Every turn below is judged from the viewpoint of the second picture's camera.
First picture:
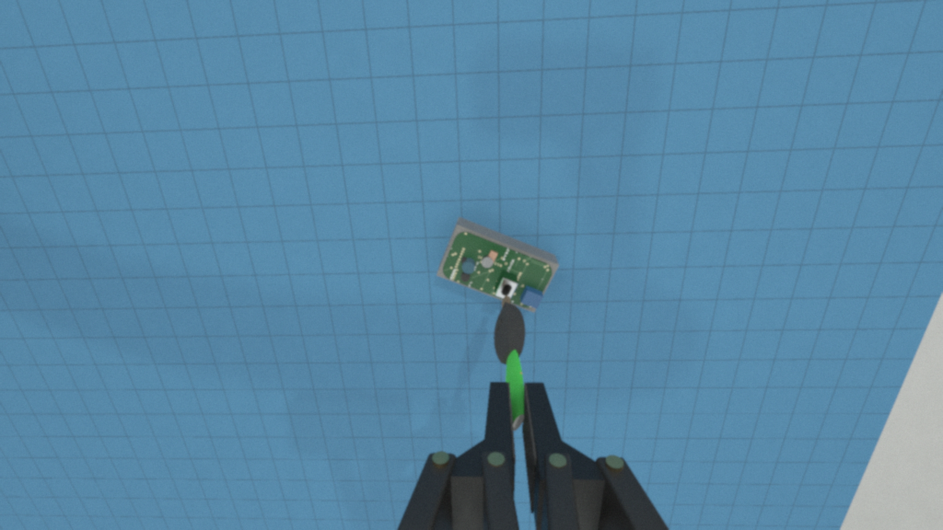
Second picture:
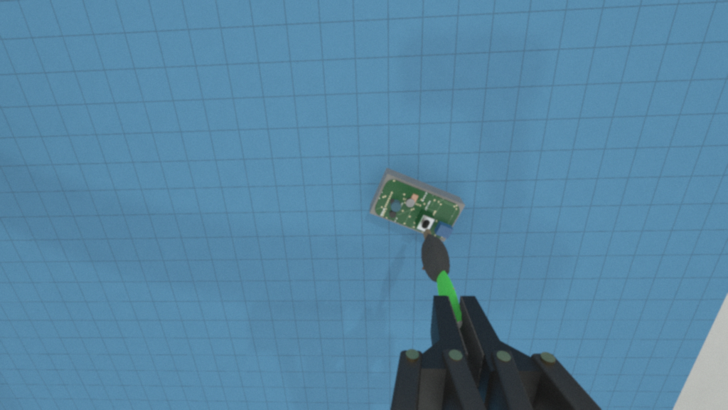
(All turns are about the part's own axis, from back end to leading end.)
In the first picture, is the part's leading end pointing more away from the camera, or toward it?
Away
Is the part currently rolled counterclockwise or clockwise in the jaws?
Clockwise
